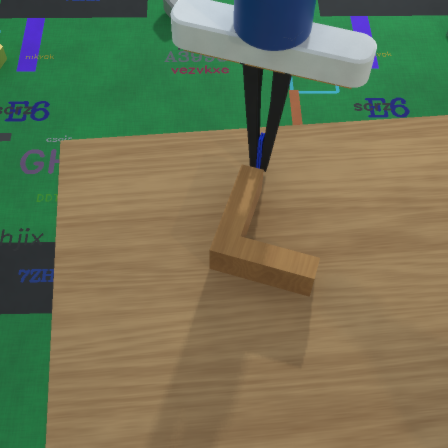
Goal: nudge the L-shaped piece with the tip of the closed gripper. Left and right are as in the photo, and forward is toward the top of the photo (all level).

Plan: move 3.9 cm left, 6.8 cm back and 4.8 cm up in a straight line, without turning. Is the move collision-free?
No.
